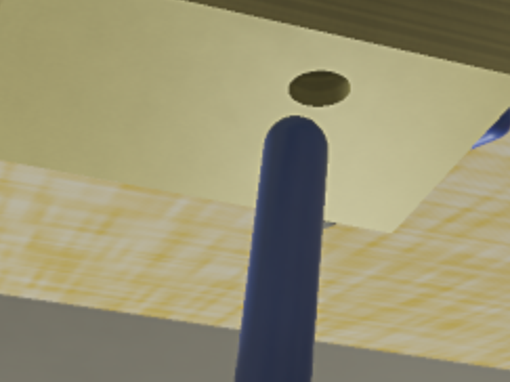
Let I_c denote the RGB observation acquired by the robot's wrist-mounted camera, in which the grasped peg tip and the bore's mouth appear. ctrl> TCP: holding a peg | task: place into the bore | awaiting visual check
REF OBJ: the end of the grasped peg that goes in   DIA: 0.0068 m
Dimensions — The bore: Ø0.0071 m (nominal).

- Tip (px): x=298, y=121
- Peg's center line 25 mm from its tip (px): x=274, y=361
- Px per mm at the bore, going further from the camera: 5.1
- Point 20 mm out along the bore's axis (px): x=330, y=261
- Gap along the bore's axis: 7 mm
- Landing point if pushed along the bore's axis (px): x=296, y=70

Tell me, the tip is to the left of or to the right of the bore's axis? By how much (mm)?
Left, 2 mm

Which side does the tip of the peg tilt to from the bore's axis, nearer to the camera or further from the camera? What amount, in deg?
Further, 2.3 degrees

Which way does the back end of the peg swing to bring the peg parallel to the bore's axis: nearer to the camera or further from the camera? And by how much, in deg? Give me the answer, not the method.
Further, 2.3 degrees

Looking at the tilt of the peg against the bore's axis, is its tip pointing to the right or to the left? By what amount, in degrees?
Right, 7.1 degrees

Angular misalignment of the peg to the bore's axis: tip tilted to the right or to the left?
Right

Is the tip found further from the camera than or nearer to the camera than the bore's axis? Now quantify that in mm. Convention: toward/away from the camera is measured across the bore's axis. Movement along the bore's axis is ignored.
Nearer, 4 mm
